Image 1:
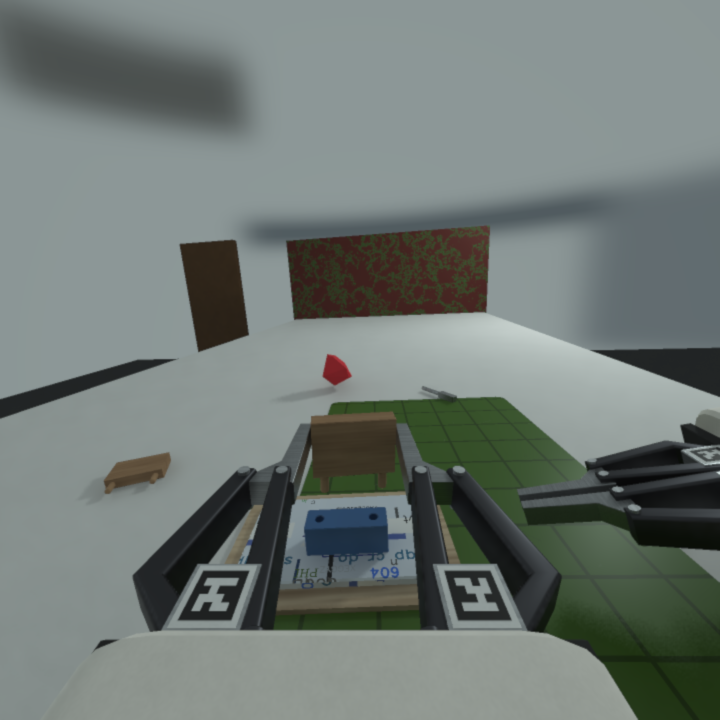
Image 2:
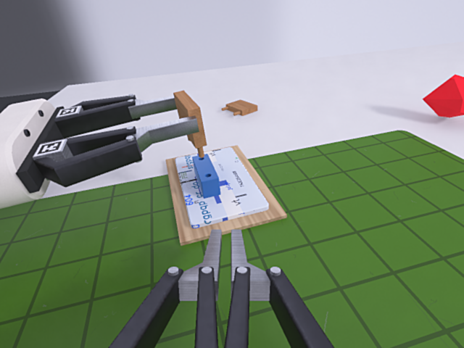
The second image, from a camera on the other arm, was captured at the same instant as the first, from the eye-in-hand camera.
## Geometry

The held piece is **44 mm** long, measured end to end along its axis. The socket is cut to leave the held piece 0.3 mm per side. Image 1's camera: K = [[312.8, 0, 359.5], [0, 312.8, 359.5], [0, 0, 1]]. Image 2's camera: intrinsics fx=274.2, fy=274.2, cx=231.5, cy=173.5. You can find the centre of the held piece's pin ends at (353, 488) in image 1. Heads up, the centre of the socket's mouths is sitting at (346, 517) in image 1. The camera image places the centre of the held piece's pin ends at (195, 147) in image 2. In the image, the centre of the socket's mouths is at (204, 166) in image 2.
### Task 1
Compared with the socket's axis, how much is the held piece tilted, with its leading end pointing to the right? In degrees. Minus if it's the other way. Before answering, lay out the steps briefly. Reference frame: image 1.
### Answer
Leading end at (353, 488)
30 mm back along its center line: (353, 440)
If it were straight, that would be at (350, 439)
The difference has a component of 2.6 px to the right
At about 1.87 px/mm, that's 2.6 / 1.87 = 1.4 mm
Its upper end leans asin(1.4 / 30) = 3° that way, so its leading end points to the left
Final answer: -3
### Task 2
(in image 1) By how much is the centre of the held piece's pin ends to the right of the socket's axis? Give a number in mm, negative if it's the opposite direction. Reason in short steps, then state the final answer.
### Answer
Leading end at (353, 488), socket at (346, 517)
Gap along the axis ≈ 23.5 mm
Pushed straight in, it lands at (356, 524)
Its miss has a component of 9.3 px to the right
Scale that way ≈ 1.71 px/mm
Offset = 9.3 / 1.71 = 5.4 mm
Final answer: 5.4
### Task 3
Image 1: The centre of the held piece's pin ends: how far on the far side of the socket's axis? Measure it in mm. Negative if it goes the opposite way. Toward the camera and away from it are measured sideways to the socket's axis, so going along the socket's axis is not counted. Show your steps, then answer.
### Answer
Image 1: leading end at (353, 488), socket at (346, 517)
Image 2: leading end at (195, 147), socket at (204, 166)
Let g be the gap along the axis, d the offset away from image 1's camera, and s the offset to the right in image 1
s ≈ 5.4 mm
In image 1 it looks 14.0 mm out along the axis: 0.77 g + 0.64 d - 0.01 s = 14.0
In image 2 it looks -4.9 mm across the axis (right is positive): 0.98 d + 0.2 s = -4.9
Solving: g = 23.3 mm, d = -6.1 mm
Final answer: -6.1
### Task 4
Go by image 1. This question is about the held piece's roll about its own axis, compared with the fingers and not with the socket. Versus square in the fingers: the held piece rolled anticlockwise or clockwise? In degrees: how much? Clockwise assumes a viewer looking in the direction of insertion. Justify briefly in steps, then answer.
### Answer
Across its leading end, its midline runs from (320, 491) to (385, 485)
Square in the fingers, that would run from (321, 488) to (386, 488)
So it's rolled about 7° anticlockwise
Final answer: 7 degrees anticlockwise
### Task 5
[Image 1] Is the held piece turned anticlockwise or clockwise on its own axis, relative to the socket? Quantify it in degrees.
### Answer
7 degrees anticlockwise
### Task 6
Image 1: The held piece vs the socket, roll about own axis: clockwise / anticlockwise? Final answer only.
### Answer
anticlockwise
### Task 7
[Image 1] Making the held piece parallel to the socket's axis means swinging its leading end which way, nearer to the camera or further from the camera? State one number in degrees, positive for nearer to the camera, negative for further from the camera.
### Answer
3
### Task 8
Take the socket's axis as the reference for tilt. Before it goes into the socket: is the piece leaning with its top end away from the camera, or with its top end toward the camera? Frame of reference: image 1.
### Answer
toward
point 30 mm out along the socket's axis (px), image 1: (343, 472)
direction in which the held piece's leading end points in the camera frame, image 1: [0.00, 0.96, 0.28]
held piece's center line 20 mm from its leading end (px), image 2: (191, 127)
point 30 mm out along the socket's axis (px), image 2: (200, 137)
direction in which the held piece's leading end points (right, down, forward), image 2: [0.11, 0.80, 0.59]
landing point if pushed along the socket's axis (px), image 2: (199, 170)
